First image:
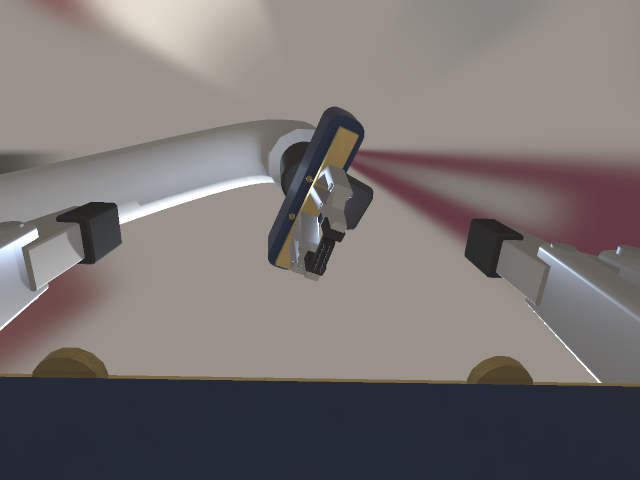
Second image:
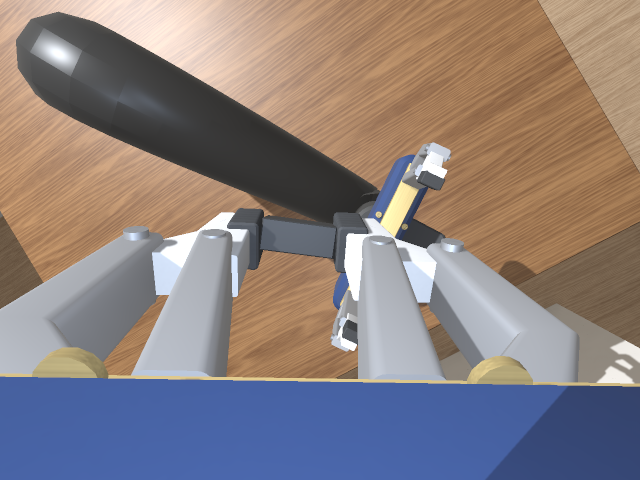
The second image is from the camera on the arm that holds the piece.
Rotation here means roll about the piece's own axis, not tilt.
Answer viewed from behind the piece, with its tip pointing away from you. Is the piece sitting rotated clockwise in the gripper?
yes
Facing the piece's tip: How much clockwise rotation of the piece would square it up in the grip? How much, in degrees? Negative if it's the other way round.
5
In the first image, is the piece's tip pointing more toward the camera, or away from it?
toward
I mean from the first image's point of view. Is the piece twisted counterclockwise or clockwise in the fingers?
counterclockwise
